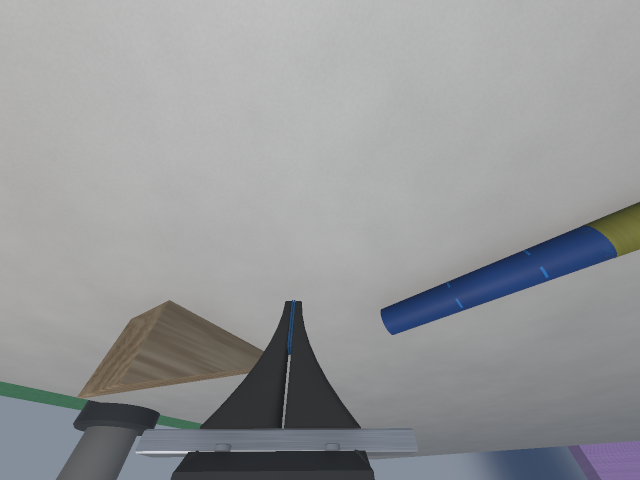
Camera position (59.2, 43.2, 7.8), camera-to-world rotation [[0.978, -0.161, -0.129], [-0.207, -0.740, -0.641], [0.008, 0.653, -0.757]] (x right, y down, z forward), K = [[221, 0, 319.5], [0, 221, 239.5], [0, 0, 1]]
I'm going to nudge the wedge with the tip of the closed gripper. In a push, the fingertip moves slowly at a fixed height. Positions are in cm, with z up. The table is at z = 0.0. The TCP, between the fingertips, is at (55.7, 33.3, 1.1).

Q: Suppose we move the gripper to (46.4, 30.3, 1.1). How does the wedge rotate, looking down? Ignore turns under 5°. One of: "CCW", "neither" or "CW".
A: CCW

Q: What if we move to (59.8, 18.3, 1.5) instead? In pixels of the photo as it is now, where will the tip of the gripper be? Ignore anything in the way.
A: (380, 392)

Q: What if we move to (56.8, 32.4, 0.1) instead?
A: (317, 296)

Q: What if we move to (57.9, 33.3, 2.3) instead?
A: (335, 322)
